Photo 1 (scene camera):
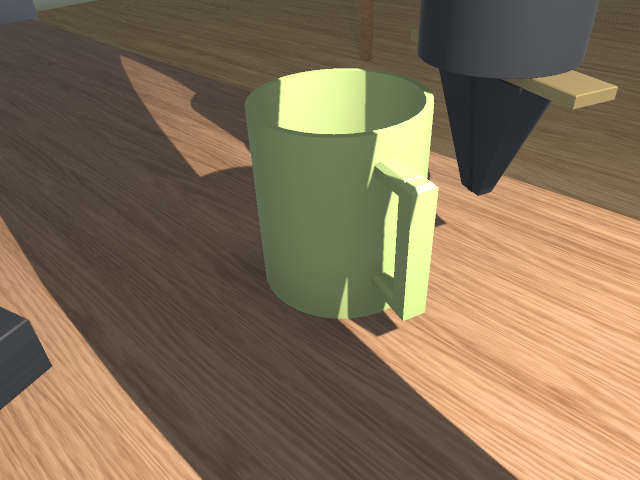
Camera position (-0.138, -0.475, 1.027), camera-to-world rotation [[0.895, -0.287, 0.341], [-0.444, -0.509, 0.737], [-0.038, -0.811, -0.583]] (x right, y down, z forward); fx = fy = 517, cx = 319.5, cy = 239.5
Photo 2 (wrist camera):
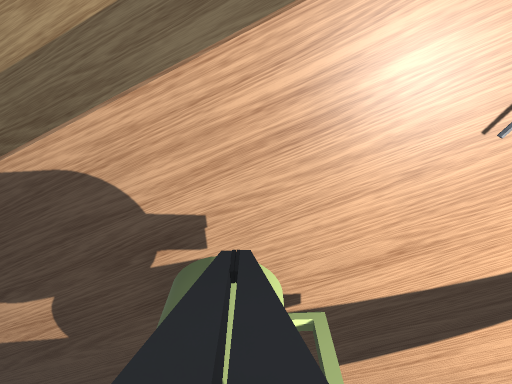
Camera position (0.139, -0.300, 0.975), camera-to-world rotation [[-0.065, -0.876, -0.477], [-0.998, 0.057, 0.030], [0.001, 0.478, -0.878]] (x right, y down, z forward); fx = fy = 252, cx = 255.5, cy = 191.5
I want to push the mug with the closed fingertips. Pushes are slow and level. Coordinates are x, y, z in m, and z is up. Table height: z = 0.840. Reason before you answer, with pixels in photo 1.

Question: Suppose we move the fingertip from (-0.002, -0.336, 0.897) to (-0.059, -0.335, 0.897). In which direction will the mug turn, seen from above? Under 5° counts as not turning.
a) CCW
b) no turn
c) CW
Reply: Center of mass: (345, 208)
Path: (470, 229) to (354, 269)
Looking along the push, its line passes 0.063 m left of the center of mass.
Pushing on the left turns it clockwise.
Answer: c
